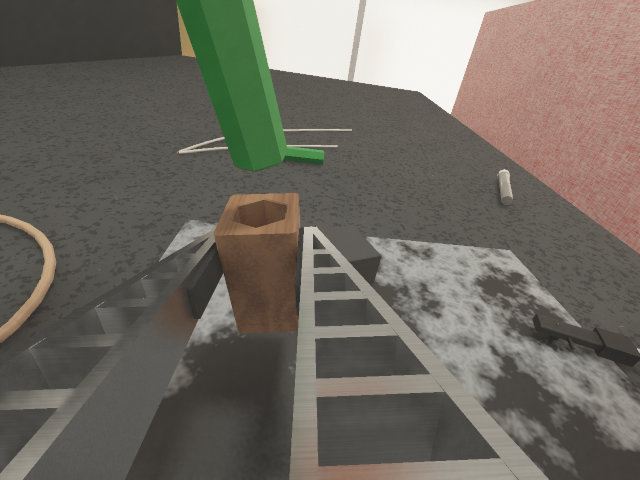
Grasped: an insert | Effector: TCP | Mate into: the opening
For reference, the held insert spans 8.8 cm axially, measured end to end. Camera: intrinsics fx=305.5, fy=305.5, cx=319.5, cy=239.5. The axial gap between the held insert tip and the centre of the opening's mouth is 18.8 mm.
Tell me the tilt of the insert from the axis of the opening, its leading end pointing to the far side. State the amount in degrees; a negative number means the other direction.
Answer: +2

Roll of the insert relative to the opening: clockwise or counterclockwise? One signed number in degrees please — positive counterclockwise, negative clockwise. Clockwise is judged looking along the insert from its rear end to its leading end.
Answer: -9

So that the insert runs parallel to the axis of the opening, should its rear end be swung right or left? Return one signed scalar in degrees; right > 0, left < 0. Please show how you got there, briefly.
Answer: Leading end at (262, 160)
30 mm back along its center line: (232, 55)
If it were straight, that would be at (249, 53)
The difference has a component of 17.3 px left
At about 3.79 px/mm, that's 17.3 / 3.79 = 4.6 mm
Its rear end leans asin(4.6 / 30) = 9° that way, so its leading end points right
So: +9
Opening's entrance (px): (260, 211)
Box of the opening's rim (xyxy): [232, 199, 286, 226]
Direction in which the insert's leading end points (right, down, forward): [0.15, 0.78, 0.61]
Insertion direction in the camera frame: [0.01, 0.83, 0.56]
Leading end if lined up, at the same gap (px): (253, 161)
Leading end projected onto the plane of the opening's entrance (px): (268, 211)
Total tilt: 9°
